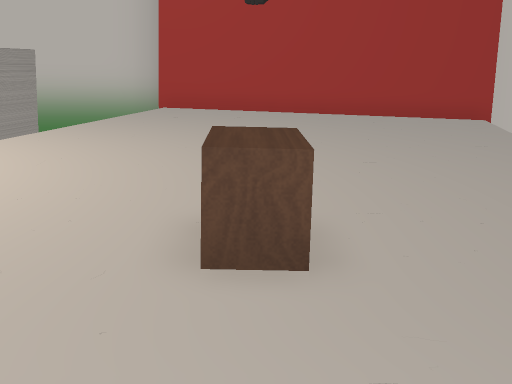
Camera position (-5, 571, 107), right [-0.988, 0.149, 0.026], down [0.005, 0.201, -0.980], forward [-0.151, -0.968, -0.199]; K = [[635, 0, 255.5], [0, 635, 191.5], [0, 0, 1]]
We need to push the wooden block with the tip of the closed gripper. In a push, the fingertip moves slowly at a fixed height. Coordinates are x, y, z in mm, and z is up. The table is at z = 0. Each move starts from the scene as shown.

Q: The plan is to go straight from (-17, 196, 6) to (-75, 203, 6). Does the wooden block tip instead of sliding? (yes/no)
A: no

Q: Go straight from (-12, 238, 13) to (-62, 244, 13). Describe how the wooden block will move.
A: It slides, and turns counterclockwise by about 30° (seen from above).

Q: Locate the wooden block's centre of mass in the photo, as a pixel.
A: (254, 189)
